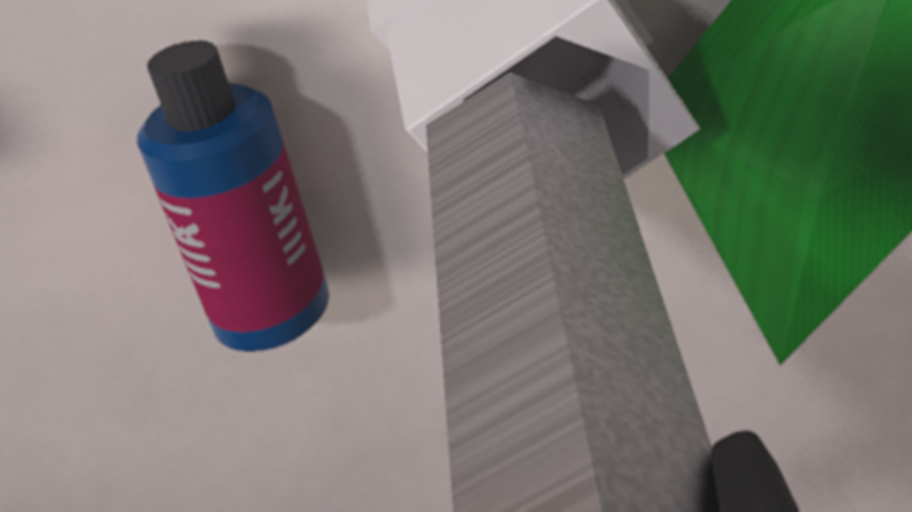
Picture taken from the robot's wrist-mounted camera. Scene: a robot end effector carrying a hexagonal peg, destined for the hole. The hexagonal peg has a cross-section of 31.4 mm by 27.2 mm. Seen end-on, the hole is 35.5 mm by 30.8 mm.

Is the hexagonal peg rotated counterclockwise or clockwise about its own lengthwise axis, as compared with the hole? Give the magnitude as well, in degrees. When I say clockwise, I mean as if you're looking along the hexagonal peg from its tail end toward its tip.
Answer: 0°
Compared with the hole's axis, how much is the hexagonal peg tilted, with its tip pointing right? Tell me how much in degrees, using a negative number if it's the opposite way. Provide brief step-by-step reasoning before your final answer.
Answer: Tip at [515, 150]
50 mm back along its center line: [563, 399]
If it were straight, that would be at [597, 380]
The difference has a component of 38.9 px left
At about 8.42 px/mm, that's 38.9 / 8.42 = 4.6 mm
Its tail end leans asin(4.6 / 50) = 5° that way, so its tip points right
Answer: 5
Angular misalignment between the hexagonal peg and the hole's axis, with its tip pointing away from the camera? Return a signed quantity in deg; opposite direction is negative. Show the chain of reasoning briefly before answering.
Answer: Tip at [515, 150]
50 mm back along its center line: [563, 399]
If it were straight, that would be at [597, 380]
The difference has a component of 5.6 px away from the camera
At about 5.65 px/mm, that's 5.6 / 5.65 = 1.0 mm
Its tail end leans asin(1.0 / 50) = 1° that way, so its tip points toward the camera
Answer: -1
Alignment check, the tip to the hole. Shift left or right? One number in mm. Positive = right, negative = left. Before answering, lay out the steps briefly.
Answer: Tip at [515, 150], hole at [560, 130]
Gap along the axis ≈ 2.9 mm
Pushed straight in, it lands at [511, 140]
Its miss has a component of 48.9 px left
Scale that way ≈ 6.09 px/mm
Offset = 48.9 / 6.09 = 8.0 mm
Answer: 8.0
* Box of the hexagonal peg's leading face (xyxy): [434, 79, 591, 214]
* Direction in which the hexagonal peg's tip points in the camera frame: [-0.18, -0.54, 0.82]
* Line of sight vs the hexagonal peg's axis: 37°
